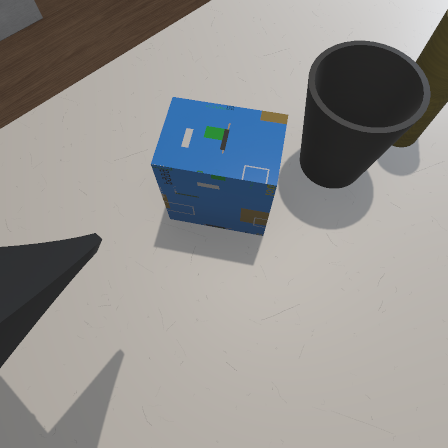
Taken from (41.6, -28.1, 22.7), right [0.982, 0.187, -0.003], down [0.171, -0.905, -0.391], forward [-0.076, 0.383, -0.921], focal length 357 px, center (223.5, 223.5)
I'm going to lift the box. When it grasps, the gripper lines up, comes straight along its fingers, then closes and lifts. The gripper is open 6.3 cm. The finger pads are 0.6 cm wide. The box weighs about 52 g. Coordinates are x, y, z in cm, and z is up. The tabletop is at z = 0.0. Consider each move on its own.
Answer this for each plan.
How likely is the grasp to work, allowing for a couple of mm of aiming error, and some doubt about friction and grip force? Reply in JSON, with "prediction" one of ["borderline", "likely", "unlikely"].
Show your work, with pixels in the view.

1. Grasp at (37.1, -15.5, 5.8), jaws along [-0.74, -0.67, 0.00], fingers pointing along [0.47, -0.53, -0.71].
Open fingertips: (141, 150) and (236, 104)
Their height above the table: 5.8 cm
Way in: clear.
The fingers overlap it by 1.9 cm from their tips.
They meet a corner or a slope.
That's too steep for friction to hold.
Answer: {"prediction": "unlikely"}

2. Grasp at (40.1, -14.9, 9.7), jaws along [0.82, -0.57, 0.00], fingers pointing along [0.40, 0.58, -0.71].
Open fingertips: (200, 41) and (295, 112)
Their height above the table: 9.7 cm
Way in: clear.
Between the pads: nothing. They close 3.5 cm to the side of it.
Answer: {"prediction": "unlikely"}
